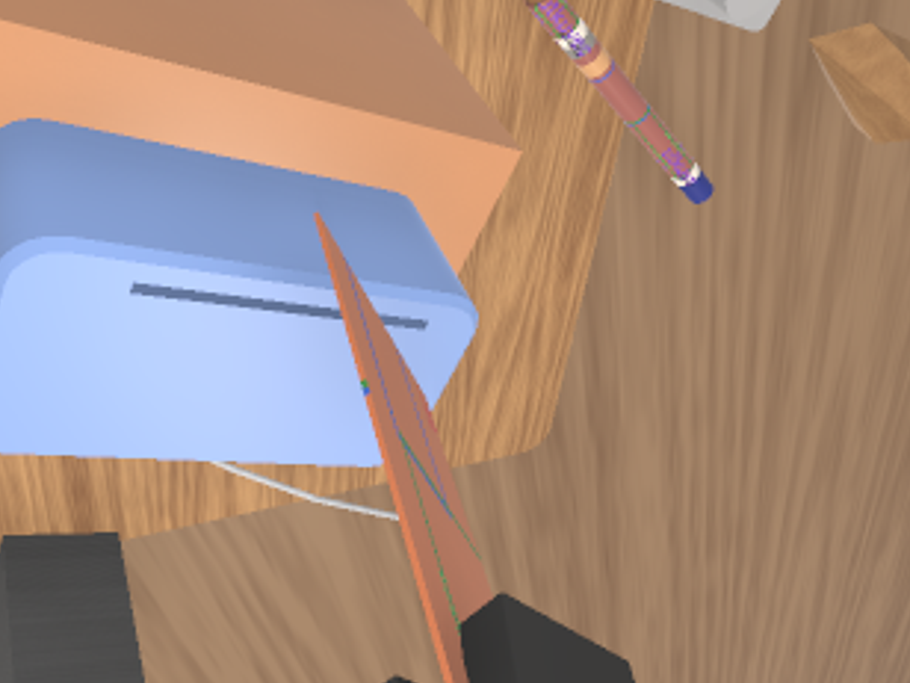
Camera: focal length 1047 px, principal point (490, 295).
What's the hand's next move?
Tilt the gripped item's back end 6 degrees to the right, pivoting on its leading end. Roll it 44 degrees anticlockwise, as seen from its back end. Shift the gripped item 13 mm to the left and 9 mm nearer to the camera. Then guide it straight in.

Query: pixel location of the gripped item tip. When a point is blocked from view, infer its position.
(375, 314)

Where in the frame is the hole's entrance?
(291, 308)

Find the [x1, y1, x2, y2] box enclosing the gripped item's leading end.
[316, 217, 423, 394]

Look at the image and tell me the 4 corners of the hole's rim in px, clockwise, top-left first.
(134, 282), (428, 320), (423, 329), (130, 293)

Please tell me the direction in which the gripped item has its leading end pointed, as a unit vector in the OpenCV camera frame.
[-0.29, -0.66, 0.69]

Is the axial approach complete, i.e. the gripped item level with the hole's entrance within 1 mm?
Yes

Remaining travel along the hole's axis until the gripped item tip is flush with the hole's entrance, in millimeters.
0 mm

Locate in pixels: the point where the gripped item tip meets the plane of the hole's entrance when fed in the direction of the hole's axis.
(374, 313)

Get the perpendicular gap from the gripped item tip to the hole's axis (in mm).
16
